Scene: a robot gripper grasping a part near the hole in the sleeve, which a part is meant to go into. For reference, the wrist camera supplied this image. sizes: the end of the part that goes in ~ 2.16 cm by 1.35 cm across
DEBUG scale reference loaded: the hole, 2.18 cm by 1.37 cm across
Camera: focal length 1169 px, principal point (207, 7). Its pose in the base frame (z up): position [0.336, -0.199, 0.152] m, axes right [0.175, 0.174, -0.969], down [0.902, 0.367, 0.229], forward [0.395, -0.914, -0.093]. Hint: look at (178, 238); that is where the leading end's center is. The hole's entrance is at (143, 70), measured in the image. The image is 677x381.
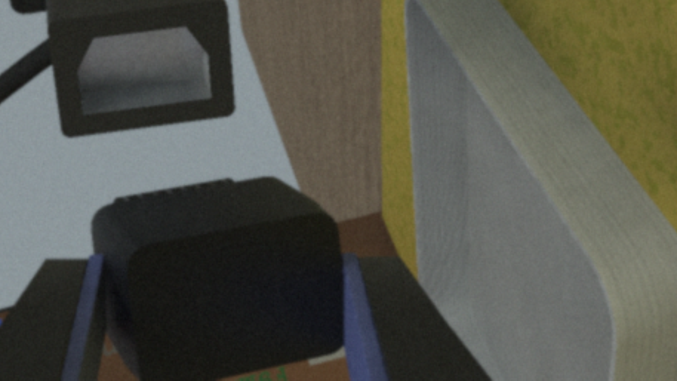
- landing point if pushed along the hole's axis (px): (142, 72)
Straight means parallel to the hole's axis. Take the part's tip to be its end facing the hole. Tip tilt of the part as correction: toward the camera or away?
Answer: As correction, the tip should be tilted 17° toward the camera.
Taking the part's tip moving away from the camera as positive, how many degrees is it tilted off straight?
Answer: 17°
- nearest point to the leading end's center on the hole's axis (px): (179, 236)
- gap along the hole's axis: 50.1 mm
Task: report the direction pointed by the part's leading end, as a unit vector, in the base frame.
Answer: [0.28, -0.95, 0.16]
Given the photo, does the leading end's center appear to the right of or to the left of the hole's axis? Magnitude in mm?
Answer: 0.2 mm left
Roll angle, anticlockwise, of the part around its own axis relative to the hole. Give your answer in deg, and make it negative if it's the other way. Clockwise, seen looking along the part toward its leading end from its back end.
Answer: -2
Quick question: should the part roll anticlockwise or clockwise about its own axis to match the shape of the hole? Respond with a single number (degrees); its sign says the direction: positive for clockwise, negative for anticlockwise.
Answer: -2
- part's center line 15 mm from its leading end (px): (210, 270)
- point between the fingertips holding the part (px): (222, 289)
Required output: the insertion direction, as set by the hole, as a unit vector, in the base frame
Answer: [0.00, -1.00, -0.03]
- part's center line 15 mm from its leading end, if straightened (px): (193, 310)
